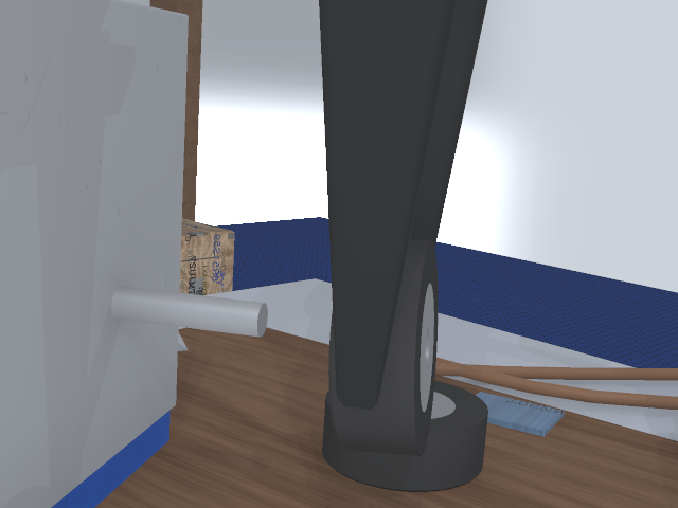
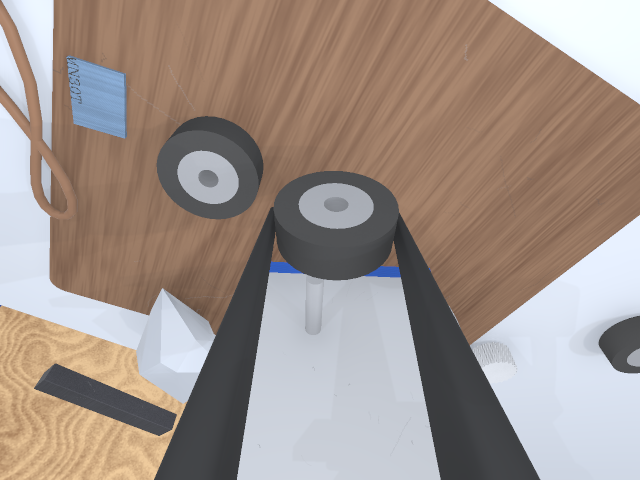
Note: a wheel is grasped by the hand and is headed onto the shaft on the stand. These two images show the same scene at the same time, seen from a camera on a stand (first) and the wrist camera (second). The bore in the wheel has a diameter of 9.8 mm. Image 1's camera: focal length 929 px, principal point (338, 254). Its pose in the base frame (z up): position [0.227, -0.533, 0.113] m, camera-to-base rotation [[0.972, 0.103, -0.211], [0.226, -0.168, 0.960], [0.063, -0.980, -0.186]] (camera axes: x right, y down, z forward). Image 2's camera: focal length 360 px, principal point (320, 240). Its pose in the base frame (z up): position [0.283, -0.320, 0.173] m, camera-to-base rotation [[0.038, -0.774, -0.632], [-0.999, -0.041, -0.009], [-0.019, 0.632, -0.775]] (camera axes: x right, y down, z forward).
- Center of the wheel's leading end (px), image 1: (350, 342)
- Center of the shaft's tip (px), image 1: (262, 319)
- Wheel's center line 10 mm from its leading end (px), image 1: (392, 345)
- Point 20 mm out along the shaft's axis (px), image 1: (341, 329)
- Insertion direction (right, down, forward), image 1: [-0.97, -0.10, 0.21]
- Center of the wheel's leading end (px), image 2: (334, 238)
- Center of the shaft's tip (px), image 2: (315, 278)
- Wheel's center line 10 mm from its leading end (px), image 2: (335, 220)
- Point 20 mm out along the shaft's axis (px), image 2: (316, 245)
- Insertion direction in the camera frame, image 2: [-0.04, 0.77, 0.63]
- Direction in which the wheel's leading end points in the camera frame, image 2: [-0.01, 0.73, 0.68]
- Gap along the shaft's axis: 23.8 mm
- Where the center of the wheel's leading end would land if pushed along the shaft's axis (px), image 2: (331, 277)
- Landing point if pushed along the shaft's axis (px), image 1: (252, 330)

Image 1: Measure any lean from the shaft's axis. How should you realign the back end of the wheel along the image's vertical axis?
Tilt it down

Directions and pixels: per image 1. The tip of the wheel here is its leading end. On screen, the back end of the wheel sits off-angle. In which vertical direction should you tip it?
Down

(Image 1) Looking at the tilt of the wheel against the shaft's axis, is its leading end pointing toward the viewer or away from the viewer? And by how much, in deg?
0.5° toward

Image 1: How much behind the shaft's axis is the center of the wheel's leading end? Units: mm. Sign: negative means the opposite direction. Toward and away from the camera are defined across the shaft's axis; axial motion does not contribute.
-7.0

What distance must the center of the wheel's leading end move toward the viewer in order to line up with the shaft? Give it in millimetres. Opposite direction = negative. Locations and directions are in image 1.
-7.0
